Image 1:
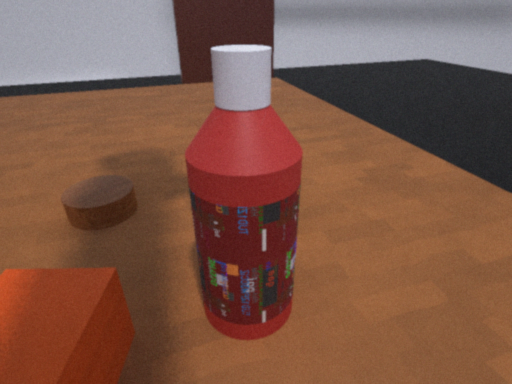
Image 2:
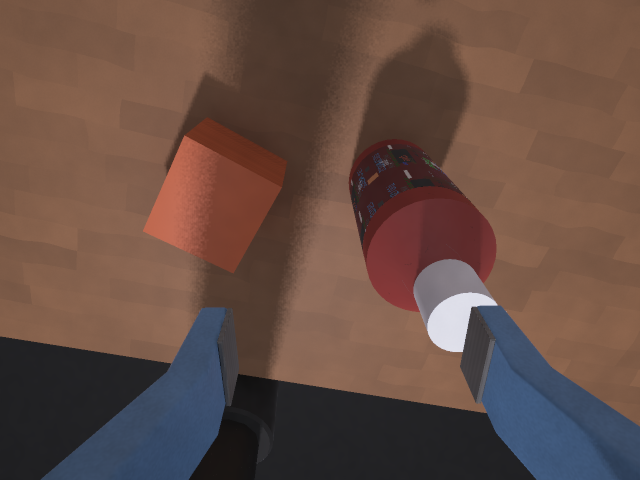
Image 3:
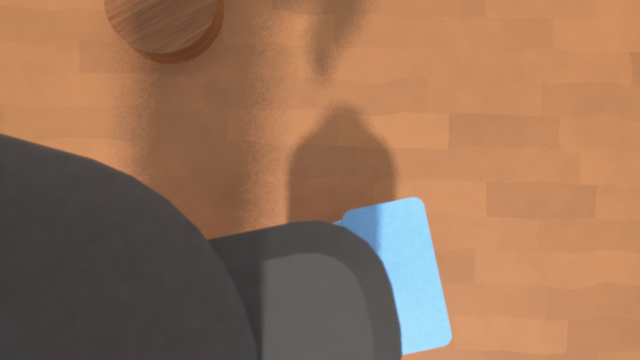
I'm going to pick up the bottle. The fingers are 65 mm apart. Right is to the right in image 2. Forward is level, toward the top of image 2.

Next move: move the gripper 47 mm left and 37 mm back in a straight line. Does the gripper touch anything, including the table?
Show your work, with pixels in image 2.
Path of the gripper's tip: [351, 338] to [200, 429]
Height above the table: 202 mm to 202 mm
Nothing is in the way.
Answer: No.
